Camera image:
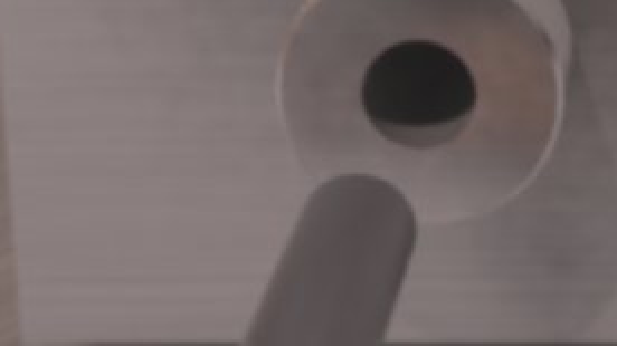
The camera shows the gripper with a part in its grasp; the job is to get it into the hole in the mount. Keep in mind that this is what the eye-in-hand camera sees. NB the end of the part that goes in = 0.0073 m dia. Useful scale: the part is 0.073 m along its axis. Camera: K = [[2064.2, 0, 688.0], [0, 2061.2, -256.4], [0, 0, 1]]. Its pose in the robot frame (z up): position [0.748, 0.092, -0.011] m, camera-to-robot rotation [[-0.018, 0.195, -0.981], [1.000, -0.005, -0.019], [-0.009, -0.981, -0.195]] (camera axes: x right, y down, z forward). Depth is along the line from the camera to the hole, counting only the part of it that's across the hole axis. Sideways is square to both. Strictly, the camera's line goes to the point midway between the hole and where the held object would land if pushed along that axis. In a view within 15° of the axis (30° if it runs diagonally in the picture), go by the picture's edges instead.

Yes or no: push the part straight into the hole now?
Yes. It's lined up and straight, so push it straight in.
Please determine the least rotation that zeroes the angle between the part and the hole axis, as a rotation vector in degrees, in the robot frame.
[0, -1, 0]
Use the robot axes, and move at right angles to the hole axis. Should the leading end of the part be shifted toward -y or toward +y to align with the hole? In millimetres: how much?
+y, 0.4 mm
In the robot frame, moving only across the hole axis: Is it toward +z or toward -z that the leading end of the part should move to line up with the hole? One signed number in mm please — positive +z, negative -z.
0.0
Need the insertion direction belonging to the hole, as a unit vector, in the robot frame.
[-1.00, 0.00, 0.00]
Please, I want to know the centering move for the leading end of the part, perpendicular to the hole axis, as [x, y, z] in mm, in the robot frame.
[0.0, 0.4, 0.0]
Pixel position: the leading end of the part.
[358, 228]
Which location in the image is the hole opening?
[419, 94]
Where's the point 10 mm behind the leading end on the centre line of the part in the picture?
[328, 304]
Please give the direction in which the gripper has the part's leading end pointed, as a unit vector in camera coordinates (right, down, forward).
[0.01, -0.20, 0.98]
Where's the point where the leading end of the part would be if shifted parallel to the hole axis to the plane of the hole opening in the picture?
[413, 94]
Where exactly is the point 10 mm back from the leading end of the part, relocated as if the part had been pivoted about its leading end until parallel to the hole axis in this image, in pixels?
[327, 303]
